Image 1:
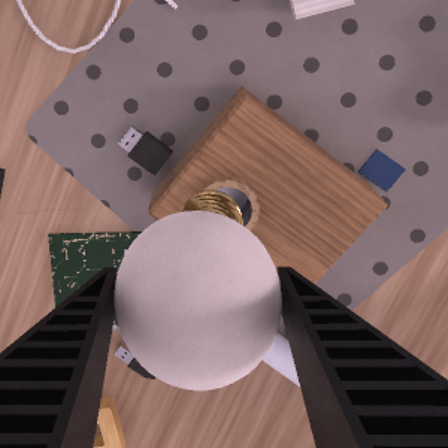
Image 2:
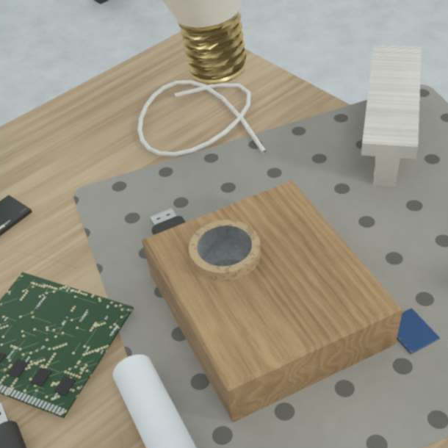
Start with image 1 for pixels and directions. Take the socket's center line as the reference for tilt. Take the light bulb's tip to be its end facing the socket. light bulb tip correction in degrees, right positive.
-5
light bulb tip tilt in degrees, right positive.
5
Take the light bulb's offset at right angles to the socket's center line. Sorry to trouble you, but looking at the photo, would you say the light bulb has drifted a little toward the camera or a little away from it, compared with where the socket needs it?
toward
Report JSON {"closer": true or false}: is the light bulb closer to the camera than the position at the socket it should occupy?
{"closer": true}
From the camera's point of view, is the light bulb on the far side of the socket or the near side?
The near side
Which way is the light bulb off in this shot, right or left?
It's off to the left.
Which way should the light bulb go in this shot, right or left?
It should go right.
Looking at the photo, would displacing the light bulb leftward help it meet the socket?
No
